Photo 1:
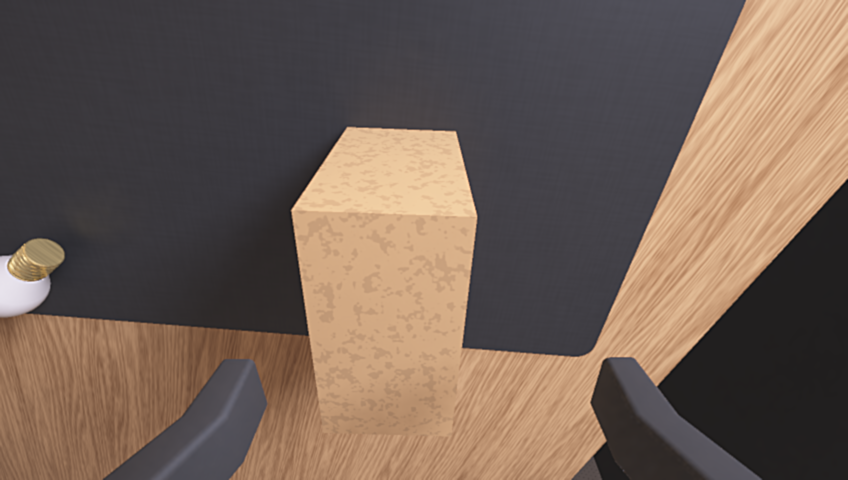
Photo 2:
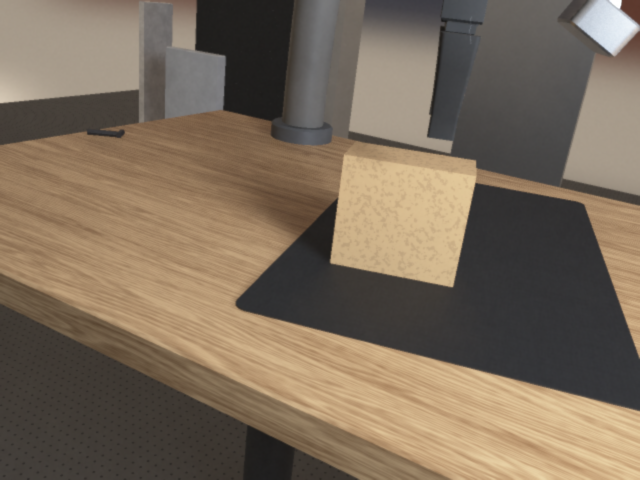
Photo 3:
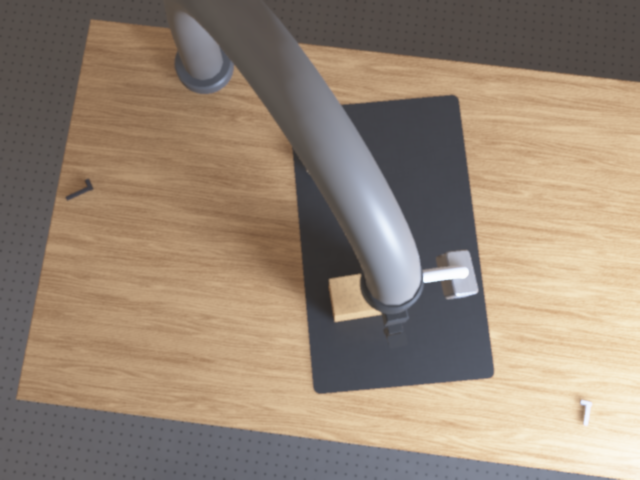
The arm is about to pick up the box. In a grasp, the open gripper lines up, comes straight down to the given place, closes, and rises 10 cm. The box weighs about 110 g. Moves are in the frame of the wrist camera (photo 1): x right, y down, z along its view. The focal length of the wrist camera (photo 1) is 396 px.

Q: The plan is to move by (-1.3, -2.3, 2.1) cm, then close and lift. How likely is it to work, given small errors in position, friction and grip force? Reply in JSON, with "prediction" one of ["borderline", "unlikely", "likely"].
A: {"prediction": "borderline"}

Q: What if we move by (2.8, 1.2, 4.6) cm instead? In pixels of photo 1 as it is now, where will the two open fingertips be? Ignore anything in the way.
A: (388, 370) and (616, 369)

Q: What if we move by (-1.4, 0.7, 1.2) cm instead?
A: (229, 392) and (526, 390)

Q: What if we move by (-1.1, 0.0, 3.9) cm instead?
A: (276, 342) and (515, 341)

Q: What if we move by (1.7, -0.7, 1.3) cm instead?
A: (340, 342) and (635, 341)

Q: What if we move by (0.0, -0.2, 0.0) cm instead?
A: (261, 377) and (595, 376)

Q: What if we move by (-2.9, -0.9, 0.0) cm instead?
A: (146, 349) and (480, 347)

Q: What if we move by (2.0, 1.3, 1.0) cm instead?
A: (348, 418) and (651, 417)

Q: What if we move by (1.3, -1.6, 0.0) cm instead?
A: (315, 321) and (650, 319)
